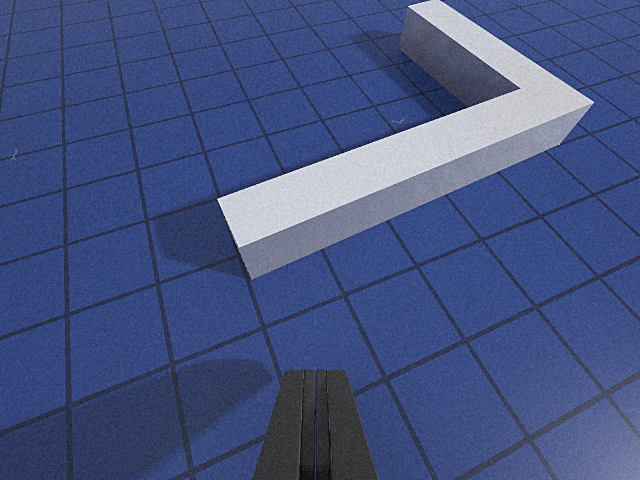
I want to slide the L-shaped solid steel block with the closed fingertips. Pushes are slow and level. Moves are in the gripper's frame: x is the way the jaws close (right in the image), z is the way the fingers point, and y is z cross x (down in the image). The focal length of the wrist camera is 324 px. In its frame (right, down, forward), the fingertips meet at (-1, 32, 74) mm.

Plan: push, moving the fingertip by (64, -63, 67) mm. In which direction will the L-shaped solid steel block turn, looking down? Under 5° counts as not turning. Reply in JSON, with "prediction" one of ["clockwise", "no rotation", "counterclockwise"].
{"prediction": "no rotation"}

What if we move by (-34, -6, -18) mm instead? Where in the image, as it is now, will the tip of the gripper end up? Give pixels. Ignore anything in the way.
(110, 421)
